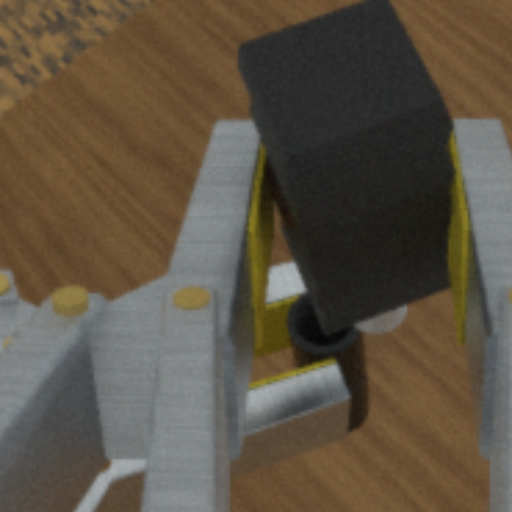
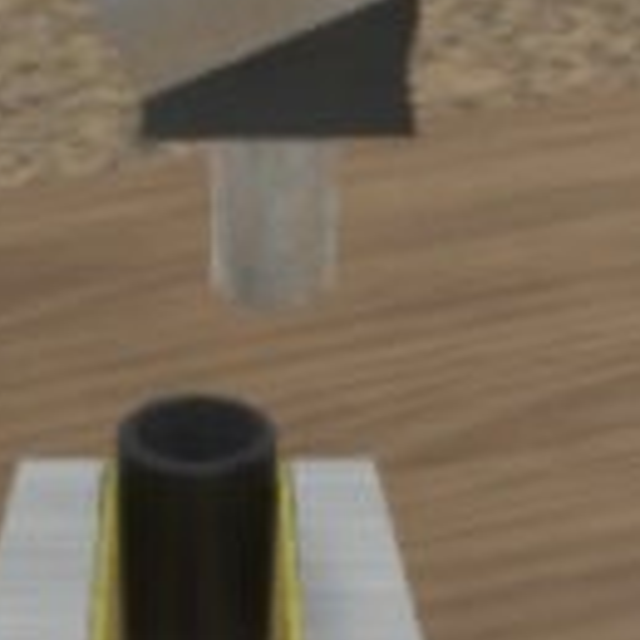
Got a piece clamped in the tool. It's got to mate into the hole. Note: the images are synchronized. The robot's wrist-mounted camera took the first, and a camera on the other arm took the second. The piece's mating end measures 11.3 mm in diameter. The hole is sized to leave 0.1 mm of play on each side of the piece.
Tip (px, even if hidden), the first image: x=377, y=307
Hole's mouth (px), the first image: x=324, y=319
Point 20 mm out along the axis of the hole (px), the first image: x=316, y=268
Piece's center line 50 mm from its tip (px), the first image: x=352, y=154
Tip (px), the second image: x=273, y=280
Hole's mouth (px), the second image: x=196, y=430
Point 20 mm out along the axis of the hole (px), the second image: x=196, y=227
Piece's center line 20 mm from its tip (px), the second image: x=274, y=78
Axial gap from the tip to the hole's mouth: 11 mm
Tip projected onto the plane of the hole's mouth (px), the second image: x=271, y=385
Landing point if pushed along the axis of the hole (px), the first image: x=379, y=334
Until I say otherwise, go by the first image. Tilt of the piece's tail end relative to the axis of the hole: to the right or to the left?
Left
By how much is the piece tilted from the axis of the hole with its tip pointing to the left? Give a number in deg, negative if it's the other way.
-2
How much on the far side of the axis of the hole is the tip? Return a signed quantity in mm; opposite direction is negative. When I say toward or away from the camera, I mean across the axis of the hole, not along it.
-5
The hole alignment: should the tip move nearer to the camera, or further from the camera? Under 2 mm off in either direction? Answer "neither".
Further
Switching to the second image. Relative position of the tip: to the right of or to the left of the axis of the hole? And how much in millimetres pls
Right, 7 mm
